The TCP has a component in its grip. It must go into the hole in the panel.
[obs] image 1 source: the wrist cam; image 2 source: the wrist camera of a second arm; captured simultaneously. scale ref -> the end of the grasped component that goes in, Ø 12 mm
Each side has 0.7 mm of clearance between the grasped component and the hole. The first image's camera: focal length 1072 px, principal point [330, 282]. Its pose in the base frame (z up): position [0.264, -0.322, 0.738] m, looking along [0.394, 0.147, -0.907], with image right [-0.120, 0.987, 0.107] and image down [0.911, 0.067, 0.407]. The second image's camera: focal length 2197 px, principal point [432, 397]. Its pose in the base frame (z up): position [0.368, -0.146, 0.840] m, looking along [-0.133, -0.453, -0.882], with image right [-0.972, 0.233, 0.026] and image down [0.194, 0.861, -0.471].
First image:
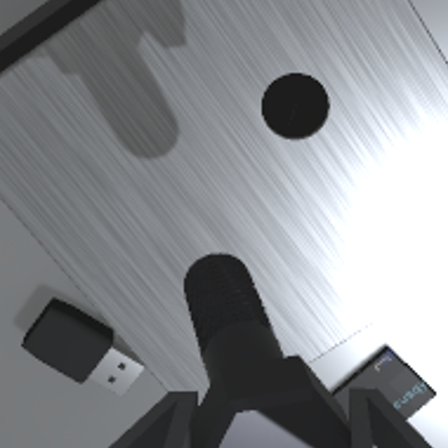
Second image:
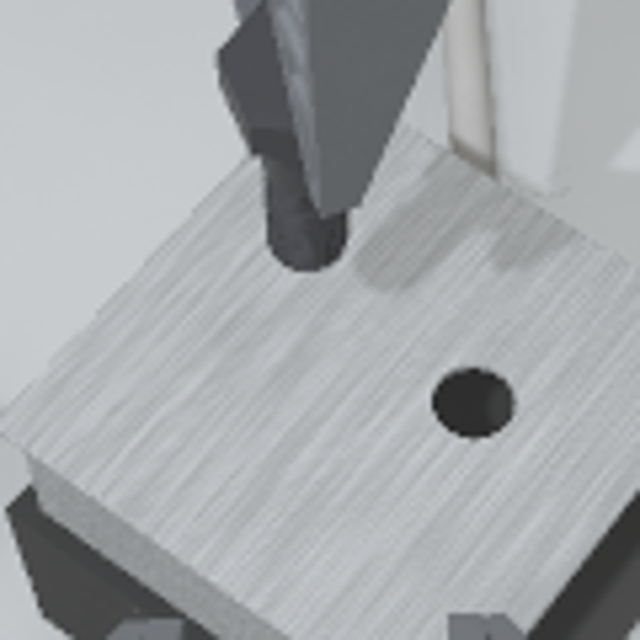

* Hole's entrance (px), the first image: [295, 106]
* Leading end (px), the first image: [216, 282]
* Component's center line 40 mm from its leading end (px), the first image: [260, 406]
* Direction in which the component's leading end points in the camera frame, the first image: [-0.24, -0.43, 0.87]
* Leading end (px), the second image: [307, 237]
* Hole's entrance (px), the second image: [473, 401]
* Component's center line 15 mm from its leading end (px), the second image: [306, 192]
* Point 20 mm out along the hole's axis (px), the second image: [479, 338]
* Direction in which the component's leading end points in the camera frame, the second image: [-0.04, 0.34, 0.94]
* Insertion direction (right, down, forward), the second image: [-0.03, 0.47, 0.88]
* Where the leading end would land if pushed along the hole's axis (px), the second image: [313, 354]
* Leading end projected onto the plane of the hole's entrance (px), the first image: [214, 212]

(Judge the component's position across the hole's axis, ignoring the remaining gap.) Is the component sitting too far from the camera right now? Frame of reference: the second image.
Yes

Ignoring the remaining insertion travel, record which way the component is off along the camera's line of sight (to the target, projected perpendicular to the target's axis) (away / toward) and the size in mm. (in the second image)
Away, 8 mm

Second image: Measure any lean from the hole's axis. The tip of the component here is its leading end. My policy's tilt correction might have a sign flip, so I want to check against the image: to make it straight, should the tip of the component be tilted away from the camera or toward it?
The tip should be tilted toward the camera.

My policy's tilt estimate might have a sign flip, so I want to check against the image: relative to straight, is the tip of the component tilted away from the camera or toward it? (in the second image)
The tip is tilted away from the camera.

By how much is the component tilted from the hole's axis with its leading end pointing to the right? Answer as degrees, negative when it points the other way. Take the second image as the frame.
-1

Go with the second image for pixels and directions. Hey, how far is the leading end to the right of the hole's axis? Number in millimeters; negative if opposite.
-26

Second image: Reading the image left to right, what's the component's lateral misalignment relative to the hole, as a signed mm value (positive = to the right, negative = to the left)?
-26 mm
